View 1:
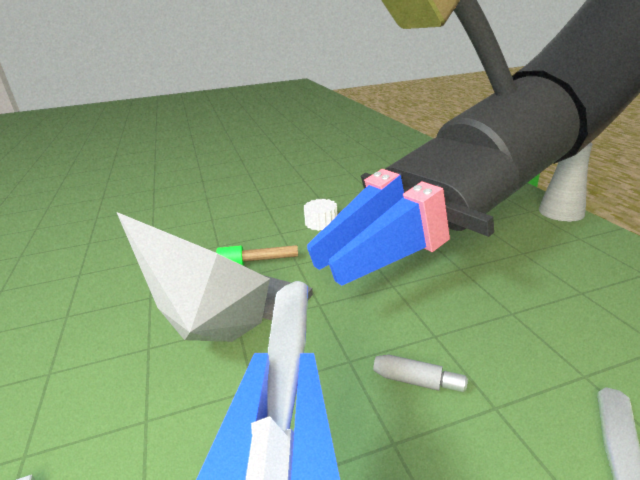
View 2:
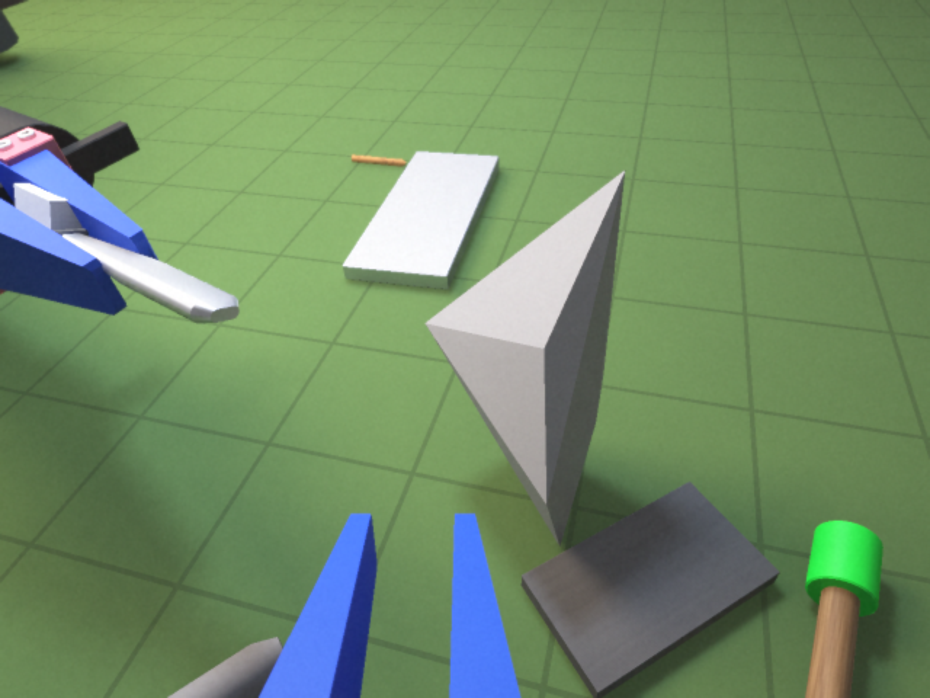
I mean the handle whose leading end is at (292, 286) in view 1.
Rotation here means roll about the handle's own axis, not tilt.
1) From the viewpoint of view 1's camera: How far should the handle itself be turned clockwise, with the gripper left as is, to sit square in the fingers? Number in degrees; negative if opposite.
+28.0
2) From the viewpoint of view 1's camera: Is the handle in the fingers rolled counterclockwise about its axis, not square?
yes
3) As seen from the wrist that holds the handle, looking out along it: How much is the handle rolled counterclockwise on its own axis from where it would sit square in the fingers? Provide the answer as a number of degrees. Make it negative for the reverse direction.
+28.0
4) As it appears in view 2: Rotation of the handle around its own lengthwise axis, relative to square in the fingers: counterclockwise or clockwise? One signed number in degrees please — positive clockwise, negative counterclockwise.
+28.0
